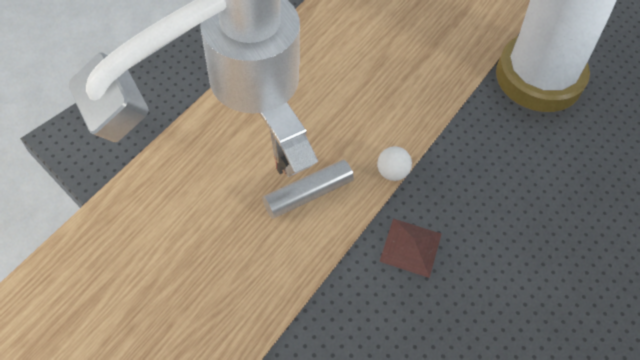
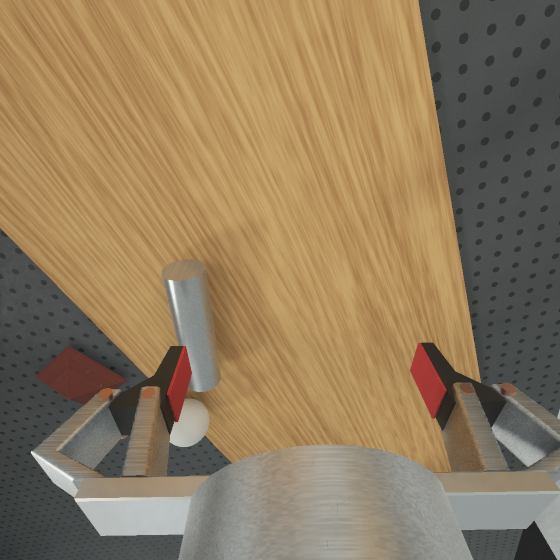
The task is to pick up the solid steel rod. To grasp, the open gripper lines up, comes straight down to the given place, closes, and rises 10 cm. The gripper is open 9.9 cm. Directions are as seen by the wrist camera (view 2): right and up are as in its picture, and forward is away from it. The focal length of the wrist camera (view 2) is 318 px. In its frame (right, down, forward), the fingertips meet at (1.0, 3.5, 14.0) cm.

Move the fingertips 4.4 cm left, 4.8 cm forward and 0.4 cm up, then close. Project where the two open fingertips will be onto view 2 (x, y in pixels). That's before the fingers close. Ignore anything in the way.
(139, 331) and (306, 329)

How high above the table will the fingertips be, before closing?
0.9 cm

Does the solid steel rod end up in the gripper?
Yes.

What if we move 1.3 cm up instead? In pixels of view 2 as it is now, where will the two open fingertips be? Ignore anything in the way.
(189, 331) and (413, 328)

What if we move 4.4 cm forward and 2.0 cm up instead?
(211, 305) and (381, 303)
